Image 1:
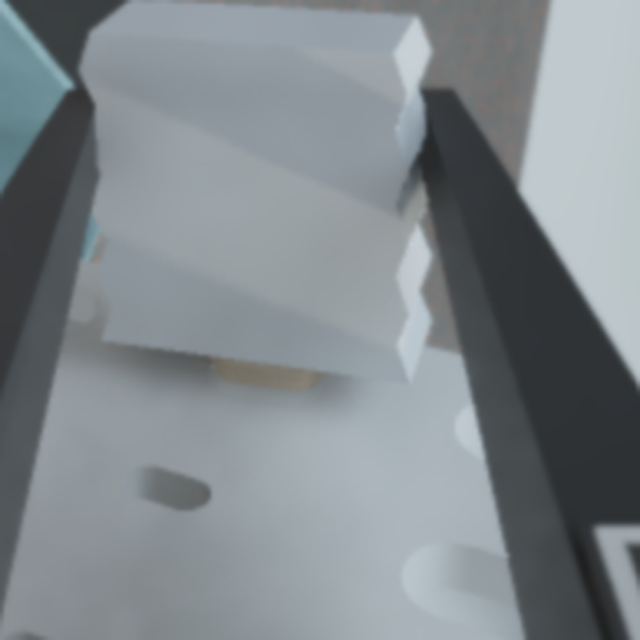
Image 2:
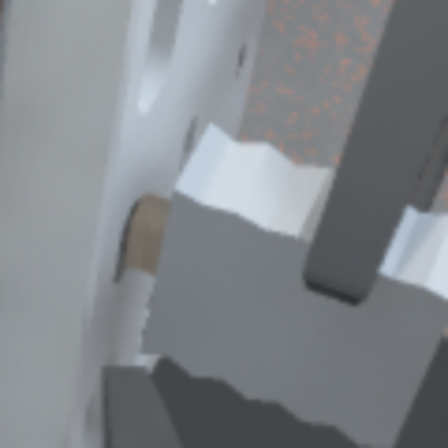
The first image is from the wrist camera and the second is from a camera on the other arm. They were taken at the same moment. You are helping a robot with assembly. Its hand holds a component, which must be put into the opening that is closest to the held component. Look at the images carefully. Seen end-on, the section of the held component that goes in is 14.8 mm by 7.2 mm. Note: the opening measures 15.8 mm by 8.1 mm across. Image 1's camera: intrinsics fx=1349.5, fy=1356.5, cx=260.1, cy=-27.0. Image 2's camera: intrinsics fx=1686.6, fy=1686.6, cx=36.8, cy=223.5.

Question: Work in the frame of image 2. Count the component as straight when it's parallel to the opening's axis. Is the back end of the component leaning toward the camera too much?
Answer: No
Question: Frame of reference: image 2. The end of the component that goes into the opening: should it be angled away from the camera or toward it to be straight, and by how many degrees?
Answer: Away from the camera, 2°
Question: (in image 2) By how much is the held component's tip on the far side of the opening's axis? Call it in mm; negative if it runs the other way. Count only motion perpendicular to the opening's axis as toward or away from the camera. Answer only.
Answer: 0
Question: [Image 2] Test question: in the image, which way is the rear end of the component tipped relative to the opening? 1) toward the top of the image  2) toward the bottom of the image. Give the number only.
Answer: 2
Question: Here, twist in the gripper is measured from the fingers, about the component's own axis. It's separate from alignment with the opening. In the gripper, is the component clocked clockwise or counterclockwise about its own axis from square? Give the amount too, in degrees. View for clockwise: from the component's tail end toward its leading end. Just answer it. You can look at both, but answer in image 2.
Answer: 17° clockwise
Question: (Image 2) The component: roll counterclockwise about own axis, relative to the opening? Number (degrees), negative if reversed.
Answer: +8
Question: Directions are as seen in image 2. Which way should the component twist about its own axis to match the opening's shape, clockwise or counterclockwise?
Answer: clockwise
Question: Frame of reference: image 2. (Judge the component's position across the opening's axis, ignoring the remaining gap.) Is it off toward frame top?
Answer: Yes
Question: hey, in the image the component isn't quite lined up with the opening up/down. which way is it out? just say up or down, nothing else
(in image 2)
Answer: up
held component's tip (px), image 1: (268, 372)
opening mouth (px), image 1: (263, 364)
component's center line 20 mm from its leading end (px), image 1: (263, 234)
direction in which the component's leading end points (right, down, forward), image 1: [0.04, 0.96, 0.29]
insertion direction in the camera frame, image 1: [0.00, 0.95, 0.30]
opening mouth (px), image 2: (127, 241)
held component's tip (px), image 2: (136, 227)
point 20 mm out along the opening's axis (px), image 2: (249, 286)
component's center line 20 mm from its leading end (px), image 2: (257, 276)
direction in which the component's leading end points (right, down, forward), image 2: [-0.91, -0.37, 0.21]
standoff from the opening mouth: 0 mm
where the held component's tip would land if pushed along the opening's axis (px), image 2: (133, 226)
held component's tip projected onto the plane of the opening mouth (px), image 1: (268, 375)
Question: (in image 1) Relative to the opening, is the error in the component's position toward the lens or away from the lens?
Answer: Toward the lens
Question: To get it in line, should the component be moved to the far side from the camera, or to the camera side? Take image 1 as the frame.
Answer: To the far side from the camera, 2 mm.
